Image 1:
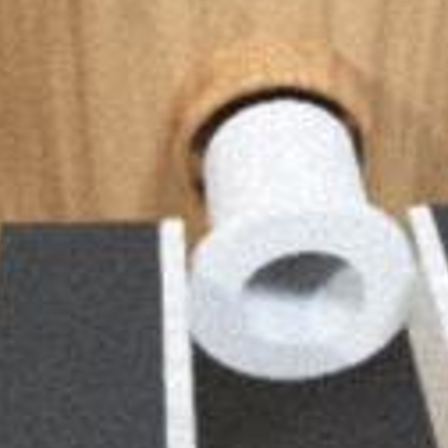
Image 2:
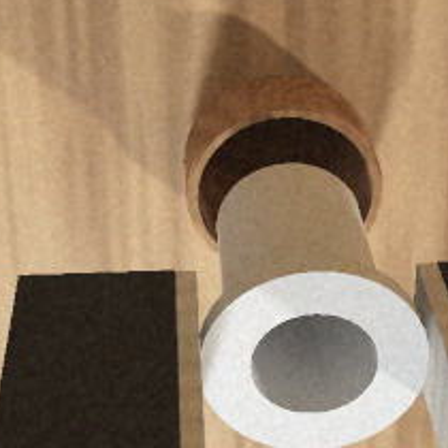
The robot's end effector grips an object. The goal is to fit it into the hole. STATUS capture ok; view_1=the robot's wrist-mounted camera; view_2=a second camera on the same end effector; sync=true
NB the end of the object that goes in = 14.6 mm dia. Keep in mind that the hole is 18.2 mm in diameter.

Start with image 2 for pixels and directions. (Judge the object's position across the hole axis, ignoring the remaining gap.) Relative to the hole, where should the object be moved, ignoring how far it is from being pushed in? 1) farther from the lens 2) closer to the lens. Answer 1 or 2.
2

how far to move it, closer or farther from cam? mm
closer, 1.6 mm

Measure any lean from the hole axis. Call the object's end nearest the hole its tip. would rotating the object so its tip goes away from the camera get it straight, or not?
yes

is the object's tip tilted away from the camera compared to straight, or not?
no
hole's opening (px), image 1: (275, 159)
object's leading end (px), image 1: (279, 164)
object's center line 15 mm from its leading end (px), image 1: (296, 266)
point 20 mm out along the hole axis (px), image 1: (297, 305)
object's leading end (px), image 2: (288, 223)
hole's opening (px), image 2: (285, 195)
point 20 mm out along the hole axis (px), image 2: (311, 322)
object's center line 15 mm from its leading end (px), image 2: (307, 329)
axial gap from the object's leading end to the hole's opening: 0.27 cm
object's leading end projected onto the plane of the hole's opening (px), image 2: (285, 208)
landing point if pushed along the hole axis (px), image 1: (276, 146)

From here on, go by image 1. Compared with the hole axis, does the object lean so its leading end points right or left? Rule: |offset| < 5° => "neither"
neither
